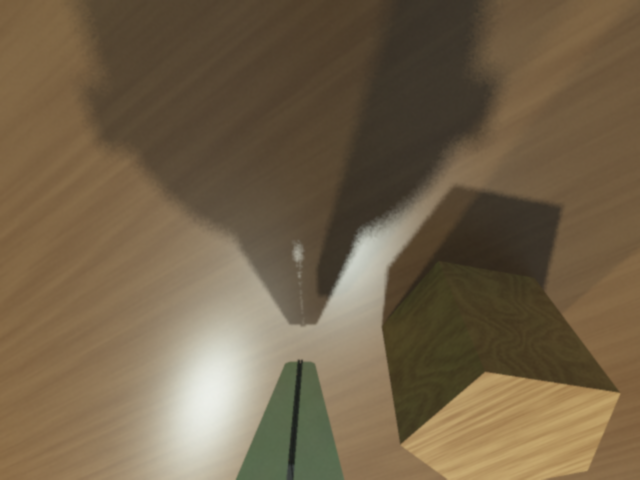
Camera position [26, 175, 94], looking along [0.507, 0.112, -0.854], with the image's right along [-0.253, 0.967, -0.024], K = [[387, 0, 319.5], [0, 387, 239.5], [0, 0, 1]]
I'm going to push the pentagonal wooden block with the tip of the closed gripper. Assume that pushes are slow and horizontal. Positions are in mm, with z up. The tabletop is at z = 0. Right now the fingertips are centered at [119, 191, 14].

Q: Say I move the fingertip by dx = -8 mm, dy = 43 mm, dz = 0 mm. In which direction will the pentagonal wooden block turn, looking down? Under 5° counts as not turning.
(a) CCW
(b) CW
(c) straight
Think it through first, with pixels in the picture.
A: The push goes from [301, 369] to [443, 377].
In the picture, it goes mostly right.
The center of mass is at [481, 370]. Projected to the push's height, it's at [474, 354].
The push's line passes below the center of mass.
Pushing right, below the center of mass, turns it counterclockwise.
Answer: a

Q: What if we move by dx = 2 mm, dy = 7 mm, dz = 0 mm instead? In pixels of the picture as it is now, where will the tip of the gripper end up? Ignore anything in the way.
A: [322, 378]

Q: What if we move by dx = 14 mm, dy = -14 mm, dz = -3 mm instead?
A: [251, 381]
